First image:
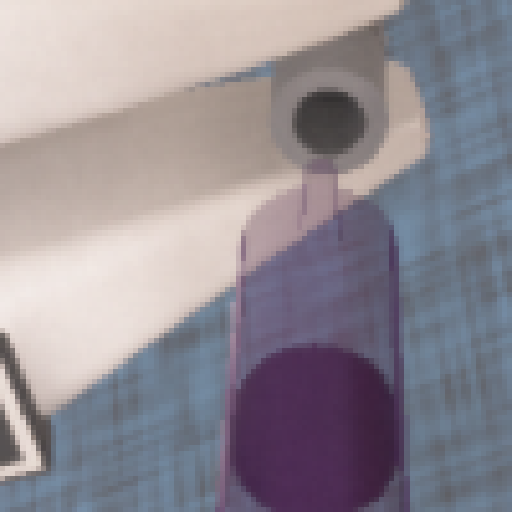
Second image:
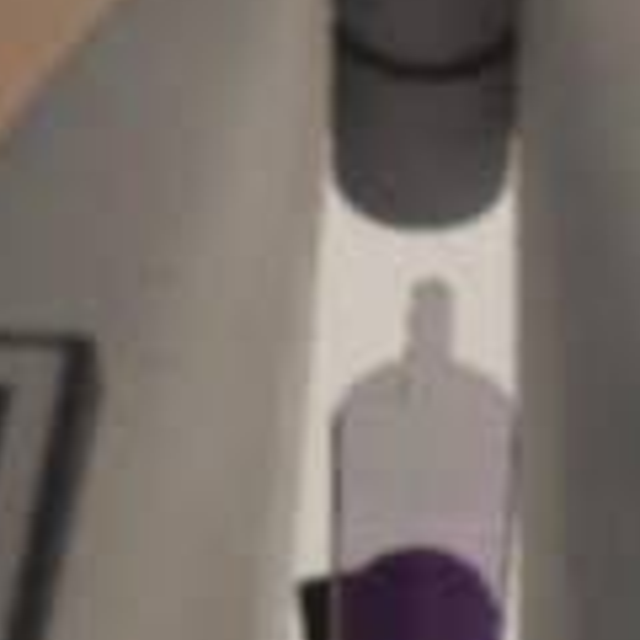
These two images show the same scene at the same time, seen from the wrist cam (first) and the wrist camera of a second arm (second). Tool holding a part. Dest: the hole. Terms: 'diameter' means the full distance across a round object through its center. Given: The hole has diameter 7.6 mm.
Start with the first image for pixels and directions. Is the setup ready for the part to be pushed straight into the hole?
Yes. It's lined up and straight, so guide it straight in.
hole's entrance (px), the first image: (329, 122)
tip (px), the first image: (320, 171)
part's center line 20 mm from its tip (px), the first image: (318, 289)
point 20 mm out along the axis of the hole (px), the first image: (327, 228)
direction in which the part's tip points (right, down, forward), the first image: [-0.01, -0.67, 0.74]
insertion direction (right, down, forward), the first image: [-0.01, -0.67, 0.74]
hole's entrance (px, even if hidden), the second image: (421, 167)
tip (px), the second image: (432, 294)
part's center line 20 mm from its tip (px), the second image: (424, 479)
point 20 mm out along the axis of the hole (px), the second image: (413, 371)
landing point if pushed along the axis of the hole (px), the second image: (437, 173)
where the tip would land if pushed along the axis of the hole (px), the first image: (322, 113)
